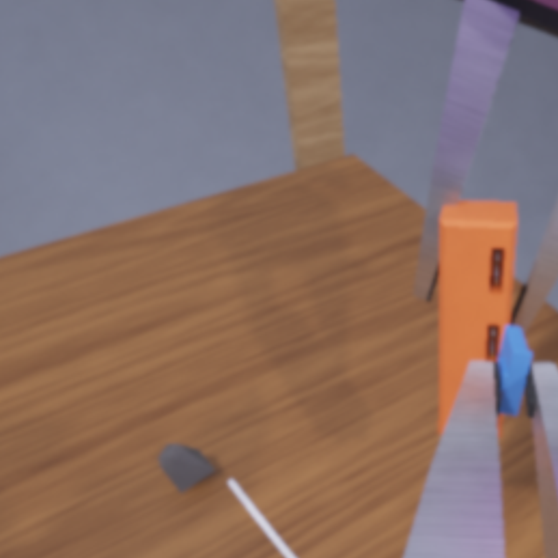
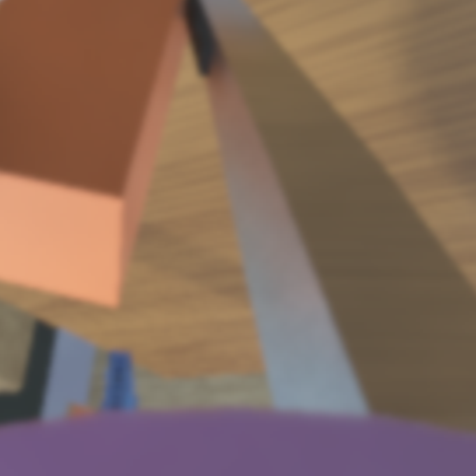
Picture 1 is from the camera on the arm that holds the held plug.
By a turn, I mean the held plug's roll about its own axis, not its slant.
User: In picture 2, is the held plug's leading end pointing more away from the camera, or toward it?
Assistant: Toward
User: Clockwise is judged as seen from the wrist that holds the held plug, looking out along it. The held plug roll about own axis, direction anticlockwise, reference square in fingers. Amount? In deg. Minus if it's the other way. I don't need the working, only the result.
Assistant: -8
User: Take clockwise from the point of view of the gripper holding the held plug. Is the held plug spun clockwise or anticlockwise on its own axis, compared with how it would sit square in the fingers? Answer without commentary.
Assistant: Clockwise
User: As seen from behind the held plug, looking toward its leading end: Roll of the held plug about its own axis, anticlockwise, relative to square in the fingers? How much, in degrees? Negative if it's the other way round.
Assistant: -8
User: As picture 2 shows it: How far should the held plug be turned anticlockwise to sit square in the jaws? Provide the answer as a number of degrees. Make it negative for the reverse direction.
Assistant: -8
